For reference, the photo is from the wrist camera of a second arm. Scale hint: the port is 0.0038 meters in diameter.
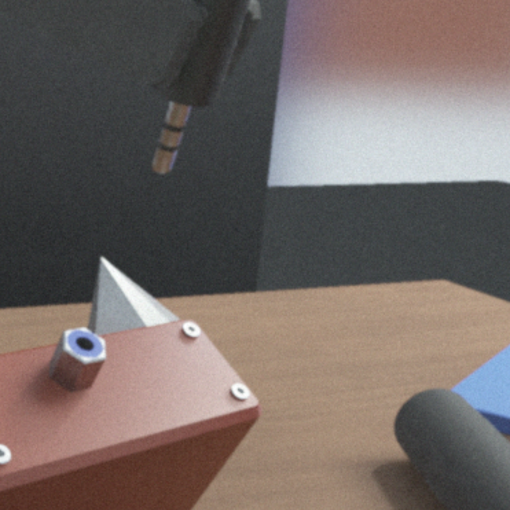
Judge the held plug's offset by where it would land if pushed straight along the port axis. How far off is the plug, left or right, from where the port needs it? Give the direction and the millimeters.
1.2 mm left
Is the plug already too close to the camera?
No
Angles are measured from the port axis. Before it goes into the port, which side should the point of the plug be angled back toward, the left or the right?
It should be angled back toward the left.
